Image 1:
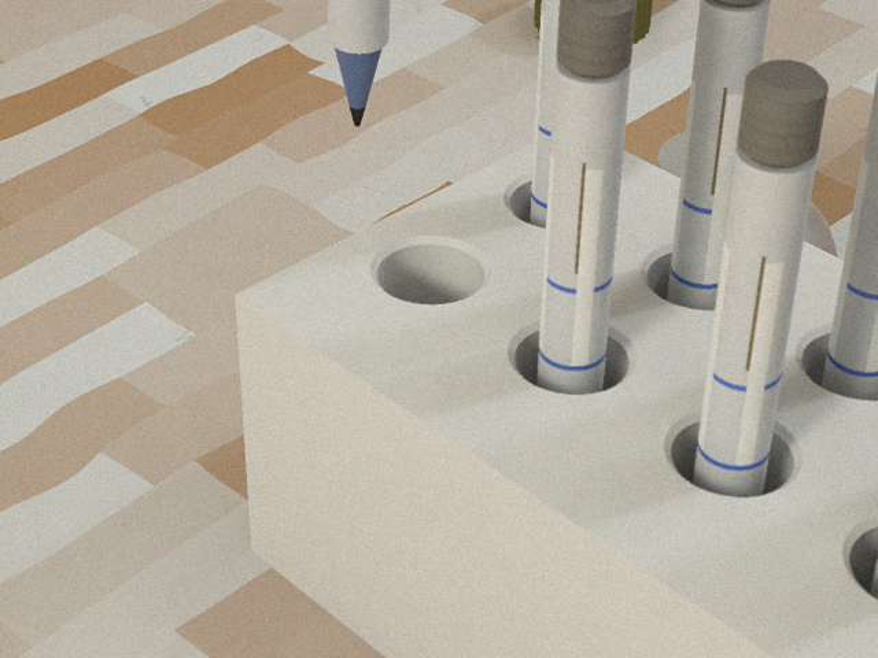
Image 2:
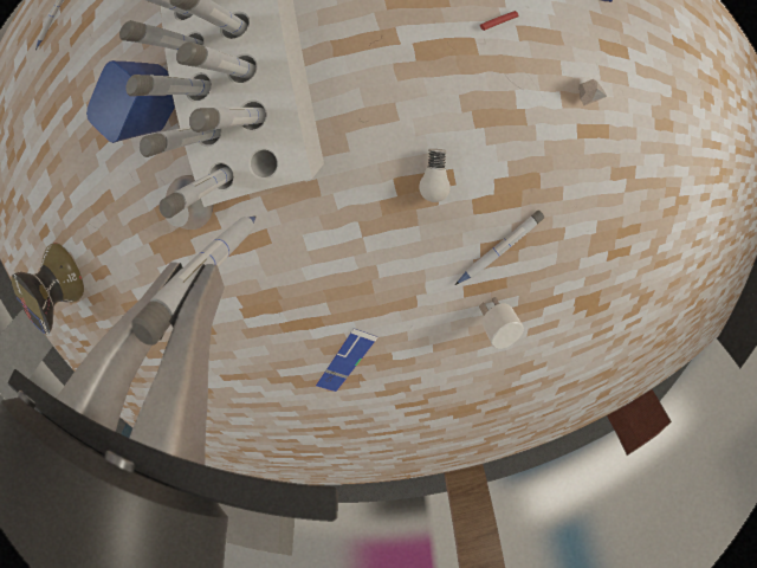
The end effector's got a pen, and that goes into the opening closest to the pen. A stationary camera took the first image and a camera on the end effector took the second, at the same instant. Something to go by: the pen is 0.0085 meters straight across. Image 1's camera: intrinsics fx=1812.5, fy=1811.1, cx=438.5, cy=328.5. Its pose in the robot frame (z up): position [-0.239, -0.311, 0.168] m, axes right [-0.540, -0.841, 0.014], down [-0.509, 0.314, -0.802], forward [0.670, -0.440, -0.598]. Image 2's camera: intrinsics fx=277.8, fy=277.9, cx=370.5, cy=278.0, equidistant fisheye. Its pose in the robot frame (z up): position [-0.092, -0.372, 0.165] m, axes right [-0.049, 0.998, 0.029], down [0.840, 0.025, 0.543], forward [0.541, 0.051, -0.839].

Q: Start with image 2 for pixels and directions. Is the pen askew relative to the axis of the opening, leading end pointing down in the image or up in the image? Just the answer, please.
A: down
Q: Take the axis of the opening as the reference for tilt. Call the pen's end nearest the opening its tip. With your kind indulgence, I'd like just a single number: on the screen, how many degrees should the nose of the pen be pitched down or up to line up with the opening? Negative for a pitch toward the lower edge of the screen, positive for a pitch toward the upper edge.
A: +4°
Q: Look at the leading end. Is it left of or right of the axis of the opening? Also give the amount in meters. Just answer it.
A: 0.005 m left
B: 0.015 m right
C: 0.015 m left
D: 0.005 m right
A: A
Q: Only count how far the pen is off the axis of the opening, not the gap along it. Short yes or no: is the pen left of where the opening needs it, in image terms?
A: Yes
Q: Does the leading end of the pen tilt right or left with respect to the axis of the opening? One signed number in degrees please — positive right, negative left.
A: -1
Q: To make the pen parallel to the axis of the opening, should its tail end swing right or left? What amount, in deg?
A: 1 degree left
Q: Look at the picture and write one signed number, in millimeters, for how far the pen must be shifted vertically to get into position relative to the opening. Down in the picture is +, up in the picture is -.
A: -25 mm
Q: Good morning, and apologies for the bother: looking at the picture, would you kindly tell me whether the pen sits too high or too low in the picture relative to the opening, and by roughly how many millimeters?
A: Too low, by 25 mm
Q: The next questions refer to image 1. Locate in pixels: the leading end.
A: (357, 125)
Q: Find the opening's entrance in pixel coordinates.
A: (430, 269)
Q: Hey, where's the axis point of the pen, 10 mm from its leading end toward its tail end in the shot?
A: (358, 65)
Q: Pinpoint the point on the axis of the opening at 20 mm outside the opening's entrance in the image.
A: (432, 141)
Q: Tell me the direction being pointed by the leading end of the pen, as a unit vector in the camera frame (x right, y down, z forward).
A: [-0.04, 0.76, 0.65]
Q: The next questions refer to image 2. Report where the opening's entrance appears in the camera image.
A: (263, 164)
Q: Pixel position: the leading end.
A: (255, 216)
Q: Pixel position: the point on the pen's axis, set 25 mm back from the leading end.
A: (236, 233)
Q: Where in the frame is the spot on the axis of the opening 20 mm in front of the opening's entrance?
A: (248, 172)
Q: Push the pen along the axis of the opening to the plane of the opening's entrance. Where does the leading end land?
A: (260, 210)
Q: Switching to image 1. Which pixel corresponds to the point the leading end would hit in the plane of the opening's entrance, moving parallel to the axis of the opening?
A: (357, 176)
